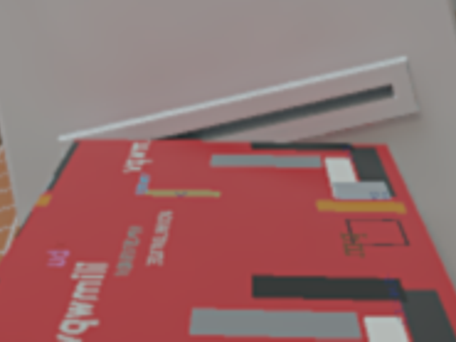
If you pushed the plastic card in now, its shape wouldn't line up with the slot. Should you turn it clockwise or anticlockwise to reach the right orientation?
Turn it anticlockwise.
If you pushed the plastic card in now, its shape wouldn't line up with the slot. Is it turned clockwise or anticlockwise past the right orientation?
It's turned clockwise past it.
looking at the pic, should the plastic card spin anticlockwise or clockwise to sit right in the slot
anticlockwise
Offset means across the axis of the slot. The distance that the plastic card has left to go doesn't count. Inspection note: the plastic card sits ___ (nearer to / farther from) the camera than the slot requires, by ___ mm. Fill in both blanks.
Farther from, 2.6 mm
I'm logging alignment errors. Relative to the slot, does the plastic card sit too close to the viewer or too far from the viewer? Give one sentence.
It sits too far from the viewer.
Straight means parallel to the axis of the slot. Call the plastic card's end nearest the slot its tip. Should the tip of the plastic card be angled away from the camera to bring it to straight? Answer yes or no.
no
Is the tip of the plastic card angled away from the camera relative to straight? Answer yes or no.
yes
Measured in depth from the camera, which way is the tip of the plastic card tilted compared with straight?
Away from the camera
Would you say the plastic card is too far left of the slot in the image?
Yes
